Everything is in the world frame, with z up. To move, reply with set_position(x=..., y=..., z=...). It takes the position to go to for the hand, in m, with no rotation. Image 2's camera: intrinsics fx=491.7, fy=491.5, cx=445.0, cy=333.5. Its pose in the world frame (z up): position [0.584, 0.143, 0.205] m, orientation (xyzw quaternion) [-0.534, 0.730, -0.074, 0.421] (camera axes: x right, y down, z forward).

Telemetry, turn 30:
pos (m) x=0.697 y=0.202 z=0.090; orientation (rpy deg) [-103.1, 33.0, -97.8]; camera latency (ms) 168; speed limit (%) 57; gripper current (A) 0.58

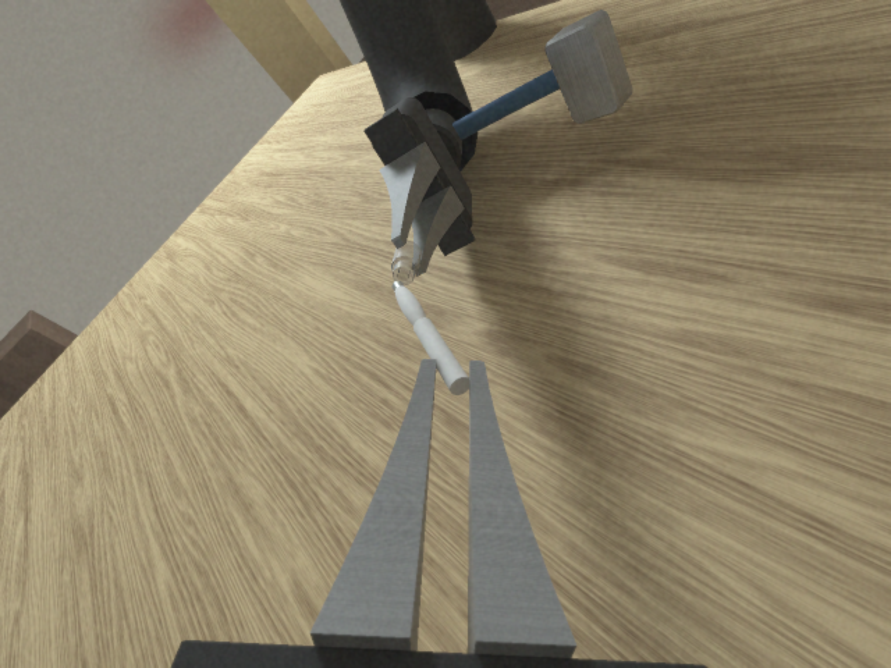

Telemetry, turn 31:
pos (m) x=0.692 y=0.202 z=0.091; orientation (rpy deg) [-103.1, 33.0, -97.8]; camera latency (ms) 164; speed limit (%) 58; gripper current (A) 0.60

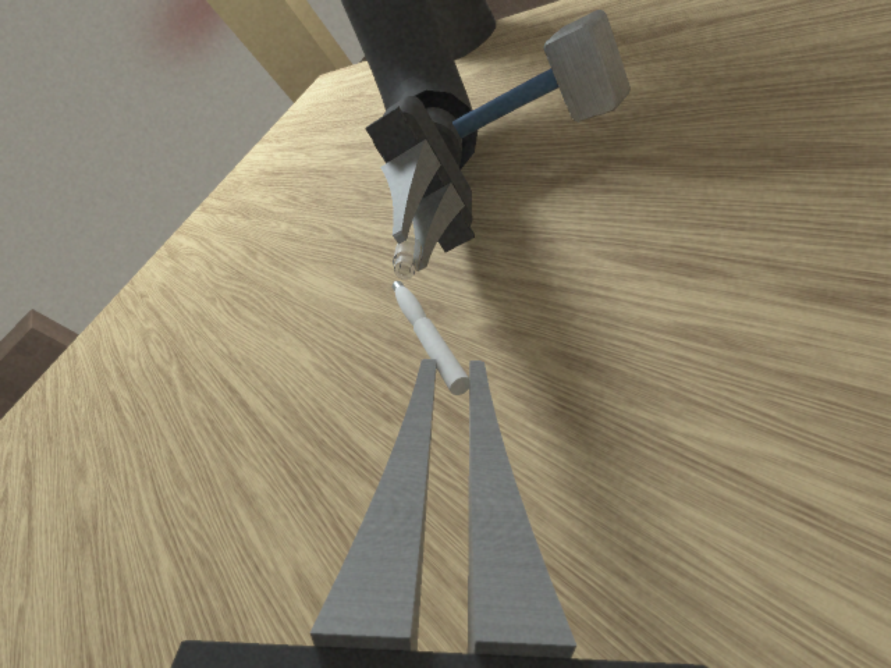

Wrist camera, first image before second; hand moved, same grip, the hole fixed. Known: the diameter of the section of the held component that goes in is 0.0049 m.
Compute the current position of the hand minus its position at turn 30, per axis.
x=-0.005 y=0.000 z=0.001
